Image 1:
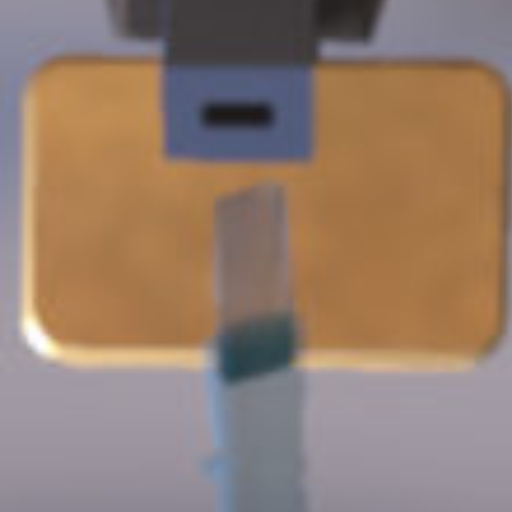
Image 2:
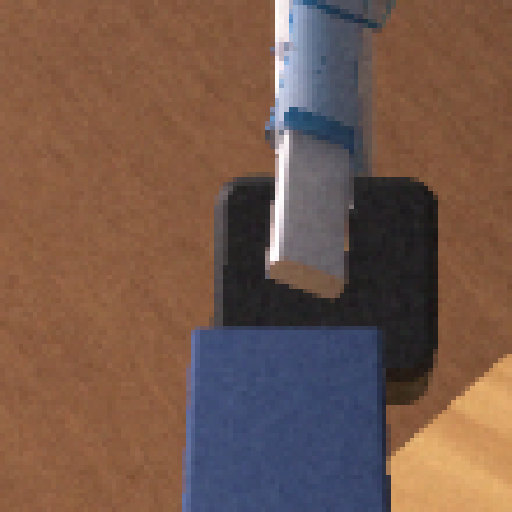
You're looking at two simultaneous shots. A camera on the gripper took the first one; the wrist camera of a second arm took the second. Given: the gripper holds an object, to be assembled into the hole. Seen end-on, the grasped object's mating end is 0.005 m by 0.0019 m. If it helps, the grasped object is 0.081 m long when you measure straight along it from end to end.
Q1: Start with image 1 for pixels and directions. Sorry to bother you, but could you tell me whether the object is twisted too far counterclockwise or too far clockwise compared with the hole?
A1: Counterclockwise
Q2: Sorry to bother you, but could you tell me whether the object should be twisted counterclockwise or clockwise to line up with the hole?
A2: Clockwise
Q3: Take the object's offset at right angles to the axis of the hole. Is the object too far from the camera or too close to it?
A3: Too close to the camera, by 1.9 mm.
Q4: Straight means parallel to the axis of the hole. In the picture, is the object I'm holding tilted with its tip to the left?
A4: Yes
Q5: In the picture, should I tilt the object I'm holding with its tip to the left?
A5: No
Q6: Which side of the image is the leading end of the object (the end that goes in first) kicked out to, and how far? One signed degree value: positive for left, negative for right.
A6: 3°
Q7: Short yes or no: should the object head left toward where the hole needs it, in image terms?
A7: Yes
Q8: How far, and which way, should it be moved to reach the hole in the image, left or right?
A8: 1.1 mm left
